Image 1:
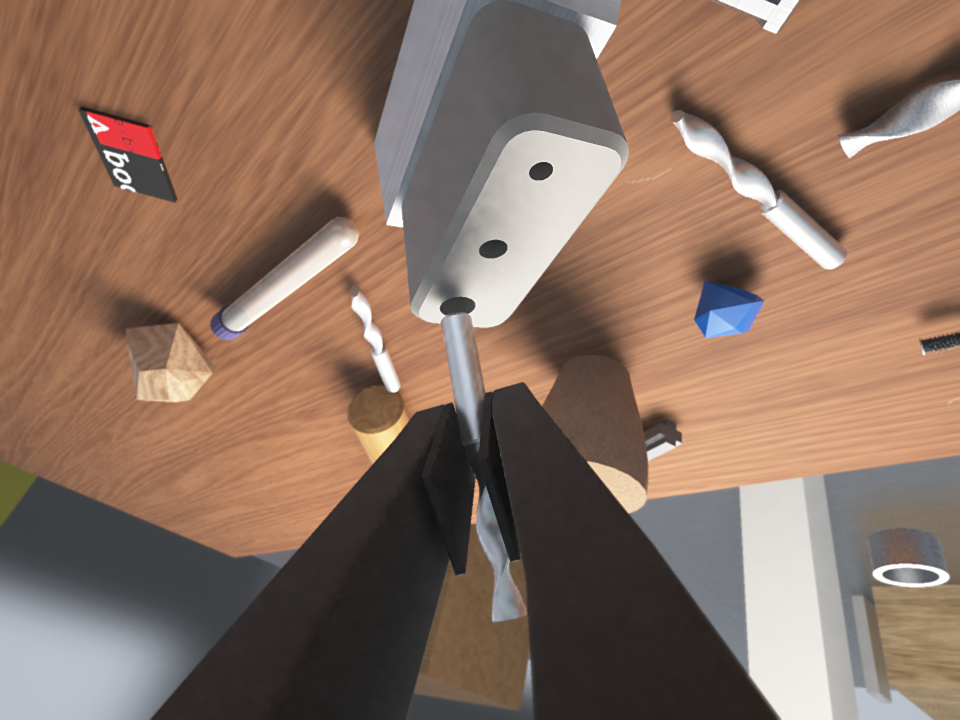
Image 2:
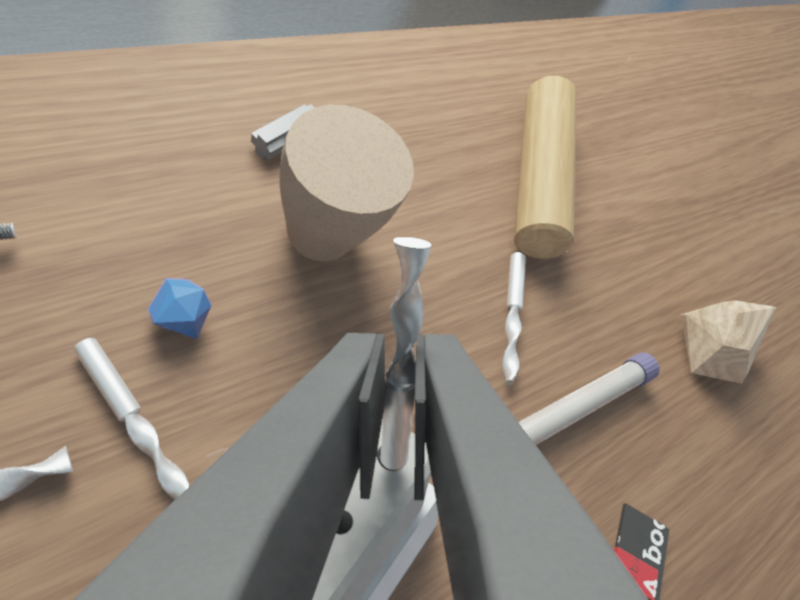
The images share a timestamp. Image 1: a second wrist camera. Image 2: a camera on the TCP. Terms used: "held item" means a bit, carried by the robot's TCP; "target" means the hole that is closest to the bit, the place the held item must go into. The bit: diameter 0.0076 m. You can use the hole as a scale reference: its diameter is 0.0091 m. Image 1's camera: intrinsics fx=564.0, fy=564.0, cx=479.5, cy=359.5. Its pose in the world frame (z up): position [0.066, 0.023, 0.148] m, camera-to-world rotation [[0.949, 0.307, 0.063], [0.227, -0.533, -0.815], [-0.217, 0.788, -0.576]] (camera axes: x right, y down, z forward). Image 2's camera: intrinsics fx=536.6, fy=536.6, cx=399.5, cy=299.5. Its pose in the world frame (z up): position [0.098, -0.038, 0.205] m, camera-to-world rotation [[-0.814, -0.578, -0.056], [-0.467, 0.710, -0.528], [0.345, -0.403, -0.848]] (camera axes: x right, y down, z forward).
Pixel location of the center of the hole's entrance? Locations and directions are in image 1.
x=457, y=307
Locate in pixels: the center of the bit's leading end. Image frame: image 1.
x=455, y=316
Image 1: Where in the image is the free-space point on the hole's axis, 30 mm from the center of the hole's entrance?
x=473, y=417
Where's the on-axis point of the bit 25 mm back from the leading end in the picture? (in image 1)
x=473, y=418
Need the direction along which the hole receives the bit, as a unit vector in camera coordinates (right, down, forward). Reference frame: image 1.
[-0.13, -0.88, 0.46]
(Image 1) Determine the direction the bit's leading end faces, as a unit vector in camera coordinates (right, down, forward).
[-0.18, -0.96, 0.22]
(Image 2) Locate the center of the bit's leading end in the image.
x=394, y=459
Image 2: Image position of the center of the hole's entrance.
x=392, y=455
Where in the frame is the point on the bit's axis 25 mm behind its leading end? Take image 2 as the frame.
x=399, y=395
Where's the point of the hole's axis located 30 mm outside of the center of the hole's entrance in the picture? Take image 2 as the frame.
x=397, y=405
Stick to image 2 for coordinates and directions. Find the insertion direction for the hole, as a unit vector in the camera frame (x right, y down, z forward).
[-0.05, 0.63, 0.78]
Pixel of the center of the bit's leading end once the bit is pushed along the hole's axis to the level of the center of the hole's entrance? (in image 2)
x=393, y=466
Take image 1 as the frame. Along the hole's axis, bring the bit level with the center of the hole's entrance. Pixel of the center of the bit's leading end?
x=453, y=301
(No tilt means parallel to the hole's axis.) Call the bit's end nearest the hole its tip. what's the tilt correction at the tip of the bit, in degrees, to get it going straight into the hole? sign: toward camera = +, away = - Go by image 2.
-15°
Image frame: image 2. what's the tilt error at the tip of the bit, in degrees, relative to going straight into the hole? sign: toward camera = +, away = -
+15°
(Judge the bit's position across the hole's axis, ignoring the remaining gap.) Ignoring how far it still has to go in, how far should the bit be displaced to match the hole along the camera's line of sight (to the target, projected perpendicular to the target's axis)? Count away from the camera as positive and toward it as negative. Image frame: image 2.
+3.1 mm
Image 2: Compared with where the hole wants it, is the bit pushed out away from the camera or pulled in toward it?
Pulled in
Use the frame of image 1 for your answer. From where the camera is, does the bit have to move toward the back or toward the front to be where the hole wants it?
back
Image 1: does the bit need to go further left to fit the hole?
no
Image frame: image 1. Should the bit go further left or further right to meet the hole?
right
